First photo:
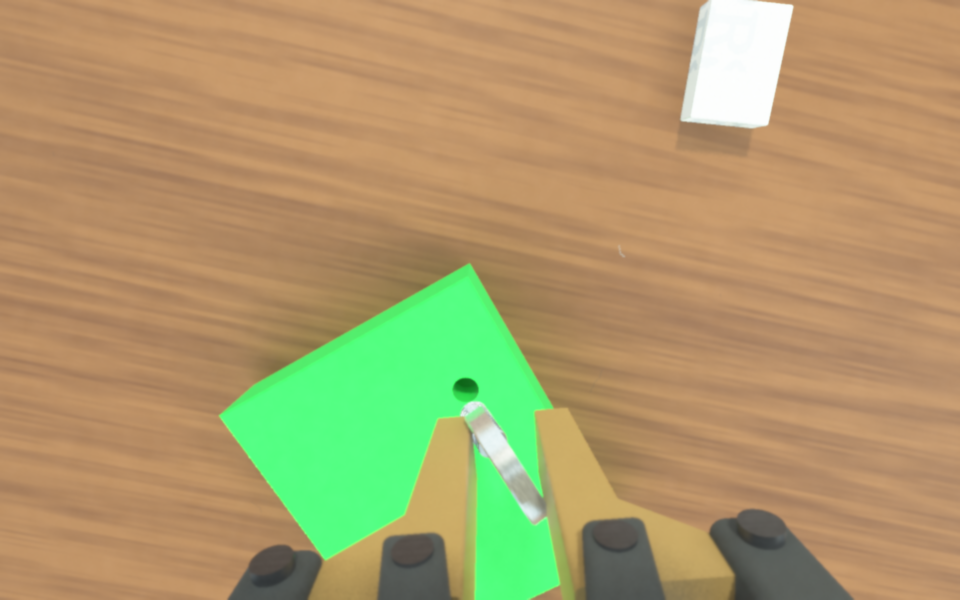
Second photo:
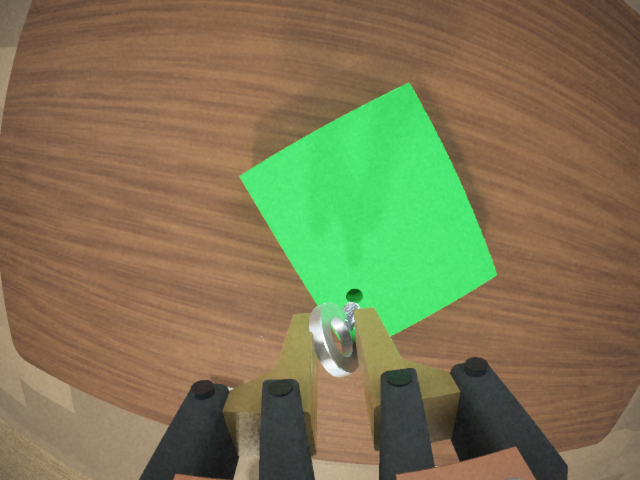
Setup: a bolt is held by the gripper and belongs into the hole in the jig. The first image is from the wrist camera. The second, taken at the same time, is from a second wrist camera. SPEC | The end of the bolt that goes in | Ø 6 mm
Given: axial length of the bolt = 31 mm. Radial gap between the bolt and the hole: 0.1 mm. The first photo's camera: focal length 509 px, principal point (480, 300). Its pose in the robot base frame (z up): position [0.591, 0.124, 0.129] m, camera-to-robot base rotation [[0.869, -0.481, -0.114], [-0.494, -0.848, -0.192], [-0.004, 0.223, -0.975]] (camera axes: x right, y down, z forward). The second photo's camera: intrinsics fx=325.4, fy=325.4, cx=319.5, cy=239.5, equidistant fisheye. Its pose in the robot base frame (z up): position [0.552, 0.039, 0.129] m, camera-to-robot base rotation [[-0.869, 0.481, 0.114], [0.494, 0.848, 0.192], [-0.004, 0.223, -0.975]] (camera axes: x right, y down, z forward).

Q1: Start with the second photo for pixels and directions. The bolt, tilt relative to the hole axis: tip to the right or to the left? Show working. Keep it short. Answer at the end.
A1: Tip at (352, 309)
30 mm back along its center line: (326, 358)
If it were straight, that would be at (362, 360)
The difference has a component of 34.9 px to the left
At about 4.02 px/mm, that's 34.9 / 4.02 = 8.7 mm
Its back end leans asin(8.7 / 30) = 17° that way, so its tip points to the right
Answer: right
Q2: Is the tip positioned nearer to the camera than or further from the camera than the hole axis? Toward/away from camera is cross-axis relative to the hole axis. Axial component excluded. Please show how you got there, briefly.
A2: The second photo: tip at (352, 309), hole at (354, 296)
The first photo: tip at (473, 414), hole at (465, 390)
Let g be the gap along the axis, d the offset away from the second photo's camera, and s the offset to the right in the second photo
s ≈ -1.8 mm
In the second photo it looks 4.1 mm out along the axis: 0.4 g + 0.92 d + 0.02 s = 4.1
In the first photo it looks 4.8 mm out along the axis: 0.39 g - 0.87 d + 0.29 s = 4.8
Solving: g = 12.0 mm, d = -0.7 mm
Answer: nearer
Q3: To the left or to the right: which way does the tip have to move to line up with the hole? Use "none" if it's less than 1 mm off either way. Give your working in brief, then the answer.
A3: Tip at (352, 309), hole at (354, 296)
Gap along the axis ≈ 12.1 mm
Pushed straight in, it lands at (349, 295)
Its miss has a component of 5.0 px to the left
Scale that way ≈ 2.74 px/mm
Offset = 5.0 / 2.74 = 1.8 mm
Answer: right
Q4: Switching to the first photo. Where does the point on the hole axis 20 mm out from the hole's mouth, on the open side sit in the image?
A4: (462, 431)
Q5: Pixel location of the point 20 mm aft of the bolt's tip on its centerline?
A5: (505, 463)
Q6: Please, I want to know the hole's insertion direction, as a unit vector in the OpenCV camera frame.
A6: [0.00, -0.22, 0.97]
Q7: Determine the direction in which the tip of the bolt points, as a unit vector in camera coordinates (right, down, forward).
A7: [-0.29, -0.21, 0.93]
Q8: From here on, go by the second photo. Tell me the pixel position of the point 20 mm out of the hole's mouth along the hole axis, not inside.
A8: (360, 321)
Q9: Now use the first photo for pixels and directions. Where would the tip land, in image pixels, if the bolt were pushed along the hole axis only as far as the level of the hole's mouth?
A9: (474, 391)
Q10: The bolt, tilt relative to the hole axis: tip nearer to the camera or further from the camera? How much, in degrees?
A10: 1° further
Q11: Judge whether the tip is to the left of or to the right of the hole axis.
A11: right
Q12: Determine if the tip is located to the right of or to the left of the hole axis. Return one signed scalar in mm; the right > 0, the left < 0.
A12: 1.9
